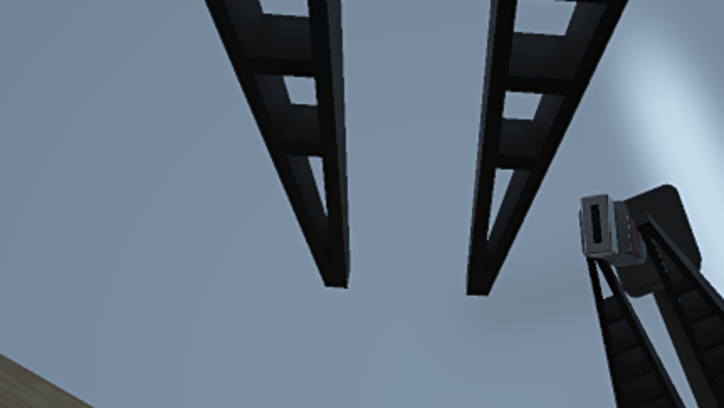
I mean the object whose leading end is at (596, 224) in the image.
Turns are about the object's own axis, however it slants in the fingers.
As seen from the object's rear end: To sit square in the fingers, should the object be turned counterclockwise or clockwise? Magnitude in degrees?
17.1° clockwise
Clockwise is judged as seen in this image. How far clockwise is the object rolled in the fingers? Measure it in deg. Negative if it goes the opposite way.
17.1
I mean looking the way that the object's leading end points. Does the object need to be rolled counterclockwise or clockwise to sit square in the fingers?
Clockwise
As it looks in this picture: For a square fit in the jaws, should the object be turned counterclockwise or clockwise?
Counterclockwise
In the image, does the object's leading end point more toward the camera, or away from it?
Toward
